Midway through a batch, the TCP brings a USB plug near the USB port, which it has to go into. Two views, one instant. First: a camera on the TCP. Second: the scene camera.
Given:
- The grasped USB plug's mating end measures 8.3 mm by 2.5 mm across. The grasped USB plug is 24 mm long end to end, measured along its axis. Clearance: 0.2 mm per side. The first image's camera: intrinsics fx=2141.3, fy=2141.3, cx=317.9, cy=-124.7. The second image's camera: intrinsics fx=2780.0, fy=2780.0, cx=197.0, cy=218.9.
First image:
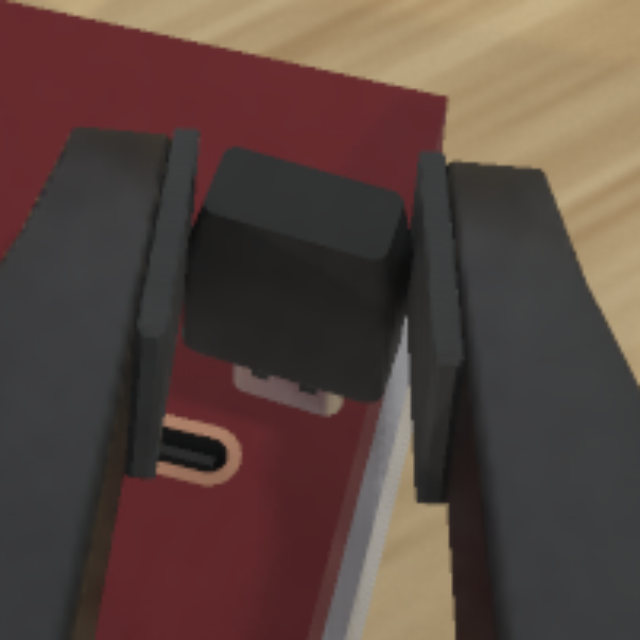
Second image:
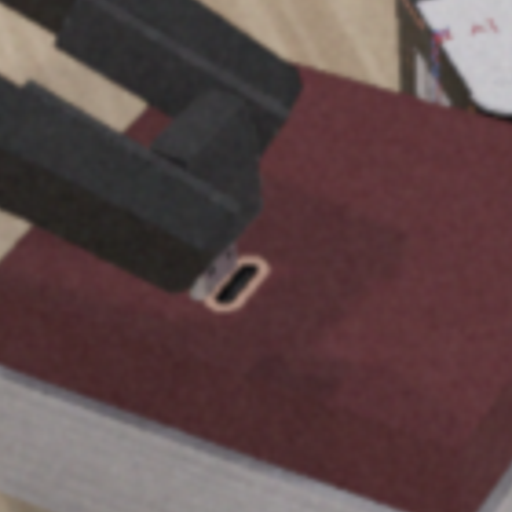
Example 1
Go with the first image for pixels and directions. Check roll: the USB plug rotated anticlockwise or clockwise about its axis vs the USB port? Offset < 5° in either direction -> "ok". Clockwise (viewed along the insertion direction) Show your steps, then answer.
Across its tip, its midline runs from [234, 374] to [340, 406]
Matched to the USB port, that would run from [234, 377] to [341, 404]
So it's rolled about 3° clockwise
So: ok

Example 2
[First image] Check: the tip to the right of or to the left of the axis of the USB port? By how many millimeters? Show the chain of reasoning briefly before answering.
Tip at [287, 390], USB port at [172, 446]
Gap along the axis ≈ 8.1 mm
Pushed straight in, it lands at [285, 443]
Its miss has a component of 113.1 px to the right
Scale that way ≈ 13.07 px/mm
Offset = 113.1 / 13.07 = 8.7 mm
So: 8.7 mm right

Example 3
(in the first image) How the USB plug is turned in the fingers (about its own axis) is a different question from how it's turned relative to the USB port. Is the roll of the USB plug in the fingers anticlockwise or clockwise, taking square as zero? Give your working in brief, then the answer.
Across its tip, its midline runs from [234, 374] to [340, 406]
Square in the fingers, that would run from [232, 386] to [342, 395]
So it's rolled about 14° clockwise
So: Clockwise
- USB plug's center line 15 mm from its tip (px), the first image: [297, 280]
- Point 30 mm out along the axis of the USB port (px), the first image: [162, 229]
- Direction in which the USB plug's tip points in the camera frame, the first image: [-0.06, 0.68, 0.73]
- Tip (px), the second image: [214, 279]
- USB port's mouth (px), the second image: [236, 284]
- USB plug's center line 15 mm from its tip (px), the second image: [204, 185]
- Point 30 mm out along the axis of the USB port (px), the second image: [217, 92]
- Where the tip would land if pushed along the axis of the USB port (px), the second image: [219, 329]
